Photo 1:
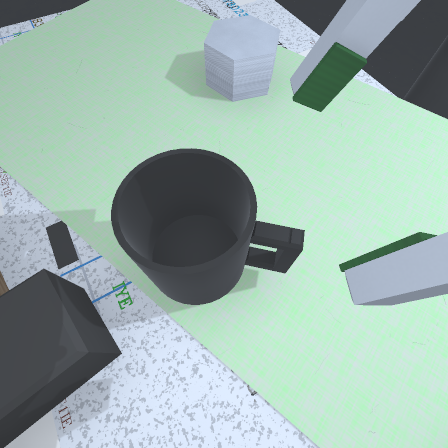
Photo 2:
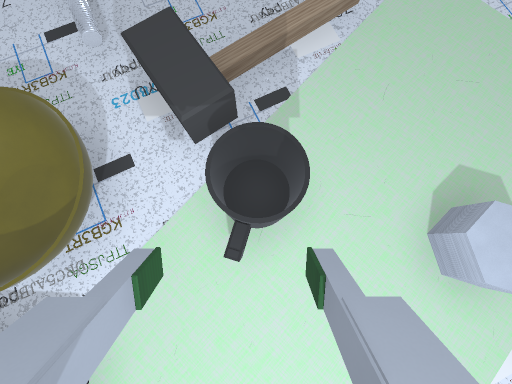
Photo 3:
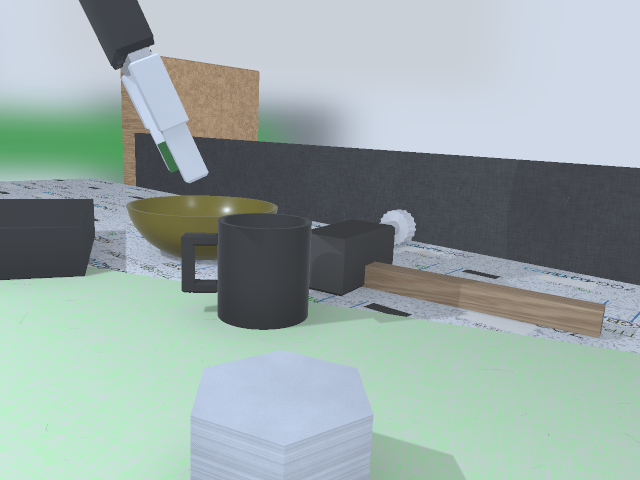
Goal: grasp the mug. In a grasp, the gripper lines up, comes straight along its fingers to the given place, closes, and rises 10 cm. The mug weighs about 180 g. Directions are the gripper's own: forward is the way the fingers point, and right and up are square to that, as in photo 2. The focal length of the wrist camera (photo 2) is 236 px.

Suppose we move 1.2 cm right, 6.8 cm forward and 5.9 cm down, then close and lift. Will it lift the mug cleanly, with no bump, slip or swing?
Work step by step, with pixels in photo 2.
Open fingertips: [213, 282] and [298, 282]
Their height above the table: 2.6 cm
Way in: clear.
Between the pads: nothing. They close 1.5 cm to the side of it.
Answer: No

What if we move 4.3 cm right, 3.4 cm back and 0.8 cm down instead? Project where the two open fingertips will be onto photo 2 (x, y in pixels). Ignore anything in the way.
[245, 327] and [437, 326]

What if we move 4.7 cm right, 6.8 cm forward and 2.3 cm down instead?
[254, 243] and [344, 243]
